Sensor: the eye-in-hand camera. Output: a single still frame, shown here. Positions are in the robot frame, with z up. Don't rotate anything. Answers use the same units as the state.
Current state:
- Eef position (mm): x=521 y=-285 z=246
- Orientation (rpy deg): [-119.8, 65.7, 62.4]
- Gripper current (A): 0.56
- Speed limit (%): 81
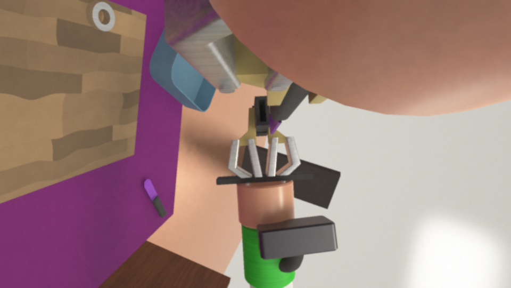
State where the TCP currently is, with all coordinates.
x=521 y=-285 z=246

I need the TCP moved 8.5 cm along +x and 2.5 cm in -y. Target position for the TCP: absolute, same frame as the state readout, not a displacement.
x=606 y=-310 z=246
